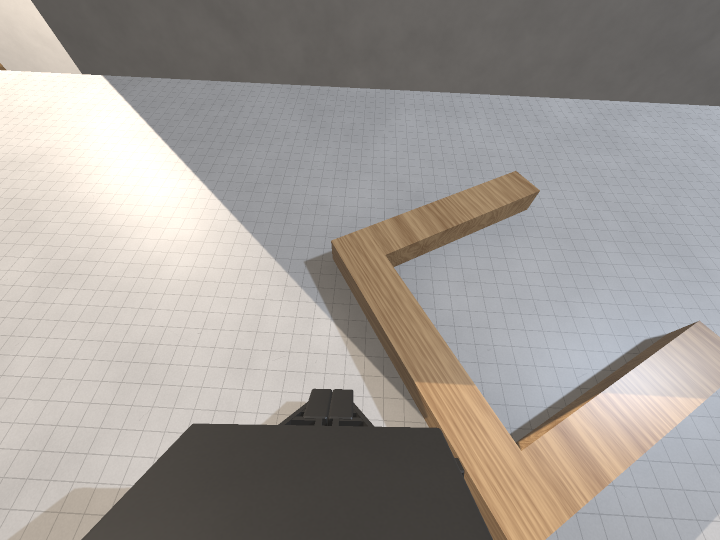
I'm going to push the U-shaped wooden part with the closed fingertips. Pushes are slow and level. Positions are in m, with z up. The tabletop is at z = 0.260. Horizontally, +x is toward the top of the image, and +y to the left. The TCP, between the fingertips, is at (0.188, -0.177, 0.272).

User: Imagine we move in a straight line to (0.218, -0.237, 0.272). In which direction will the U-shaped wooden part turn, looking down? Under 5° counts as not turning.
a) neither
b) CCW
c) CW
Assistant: a
